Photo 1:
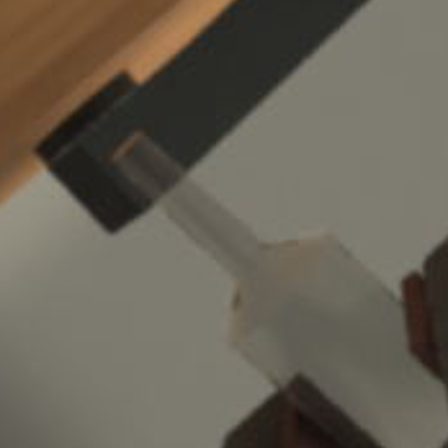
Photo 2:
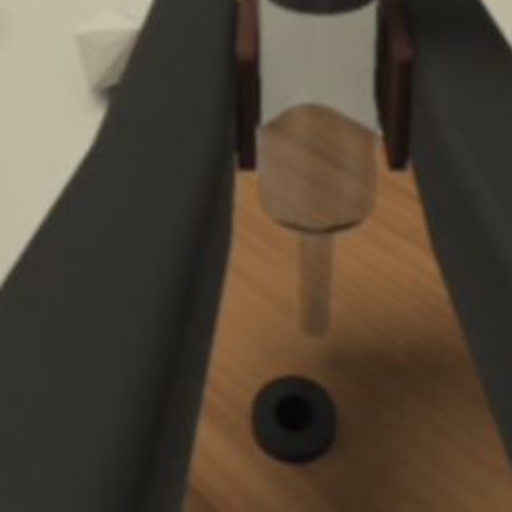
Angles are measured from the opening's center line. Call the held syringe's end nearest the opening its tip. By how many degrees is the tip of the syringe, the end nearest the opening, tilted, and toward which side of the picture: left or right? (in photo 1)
4° to the left
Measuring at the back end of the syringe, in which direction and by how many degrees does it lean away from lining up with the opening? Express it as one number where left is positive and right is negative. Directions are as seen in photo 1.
-4°
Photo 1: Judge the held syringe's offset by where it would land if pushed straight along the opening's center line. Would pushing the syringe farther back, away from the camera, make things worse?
Yes
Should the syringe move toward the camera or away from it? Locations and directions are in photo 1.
toward
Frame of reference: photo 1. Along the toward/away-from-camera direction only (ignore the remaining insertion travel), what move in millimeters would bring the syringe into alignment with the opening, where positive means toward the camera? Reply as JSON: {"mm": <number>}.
{"mm": 9.4}
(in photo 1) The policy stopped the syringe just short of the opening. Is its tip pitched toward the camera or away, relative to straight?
Its tip is pitched toward the camera.
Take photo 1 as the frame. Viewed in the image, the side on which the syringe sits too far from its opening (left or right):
Right
